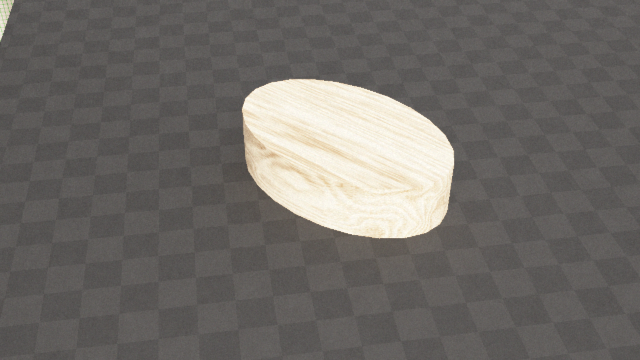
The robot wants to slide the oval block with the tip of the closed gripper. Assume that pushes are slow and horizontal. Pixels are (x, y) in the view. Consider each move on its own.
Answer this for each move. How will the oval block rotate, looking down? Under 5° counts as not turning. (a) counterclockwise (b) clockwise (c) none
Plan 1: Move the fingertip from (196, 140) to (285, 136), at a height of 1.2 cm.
b
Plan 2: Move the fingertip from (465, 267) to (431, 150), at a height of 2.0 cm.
a
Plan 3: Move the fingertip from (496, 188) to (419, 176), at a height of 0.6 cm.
c
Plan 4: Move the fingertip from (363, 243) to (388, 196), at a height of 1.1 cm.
a
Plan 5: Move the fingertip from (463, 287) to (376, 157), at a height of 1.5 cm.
a
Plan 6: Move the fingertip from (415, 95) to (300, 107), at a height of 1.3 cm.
a
